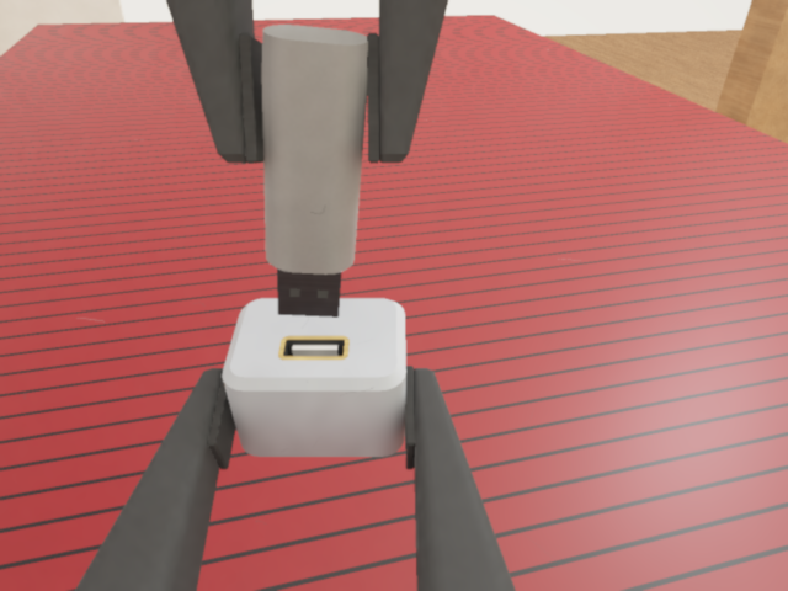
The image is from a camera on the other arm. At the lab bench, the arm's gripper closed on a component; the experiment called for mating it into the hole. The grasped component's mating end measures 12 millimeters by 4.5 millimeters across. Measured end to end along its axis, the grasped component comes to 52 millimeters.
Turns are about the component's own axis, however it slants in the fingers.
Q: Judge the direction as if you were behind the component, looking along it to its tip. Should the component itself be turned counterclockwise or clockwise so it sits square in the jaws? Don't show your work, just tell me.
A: Clockwise

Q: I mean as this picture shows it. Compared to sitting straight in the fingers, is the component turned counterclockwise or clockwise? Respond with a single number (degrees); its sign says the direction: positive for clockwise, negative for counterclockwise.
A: -4
